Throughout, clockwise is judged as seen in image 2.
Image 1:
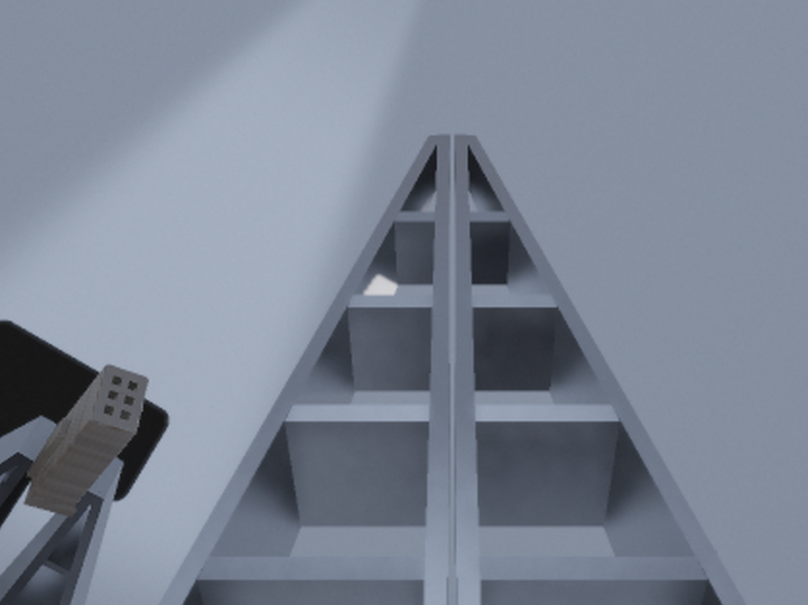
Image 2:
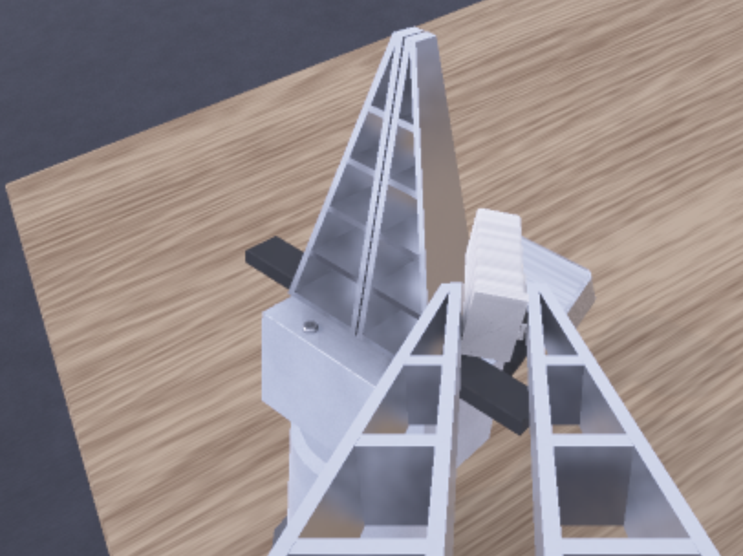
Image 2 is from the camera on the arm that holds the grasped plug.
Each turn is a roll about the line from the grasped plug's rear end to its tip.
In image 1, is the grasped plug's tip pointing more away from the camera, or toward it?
toward

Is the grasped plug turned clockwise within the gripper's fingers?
yes

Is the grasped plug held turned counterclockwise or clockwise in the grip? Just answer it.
clockwise
